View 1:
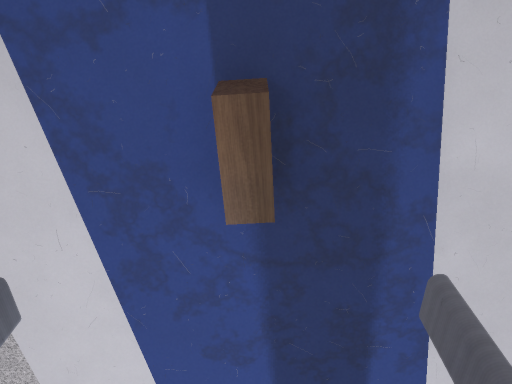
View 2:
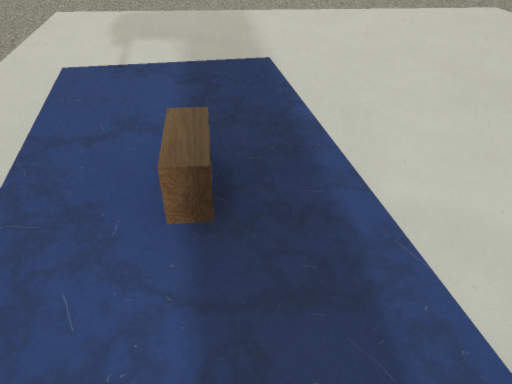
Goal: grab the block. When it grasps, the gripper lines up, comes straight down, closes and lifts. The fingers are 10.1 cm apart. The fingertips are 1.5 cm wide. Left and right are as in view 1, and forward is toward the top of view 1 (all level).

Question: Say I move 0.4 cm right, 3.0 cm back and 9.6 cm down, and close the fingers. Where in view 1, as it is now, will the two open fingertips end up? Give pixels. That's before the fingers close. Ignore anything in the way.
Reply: (149, 211) and (342, 209)

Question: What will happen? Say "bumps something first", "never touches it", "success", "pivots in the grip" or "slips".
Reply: success
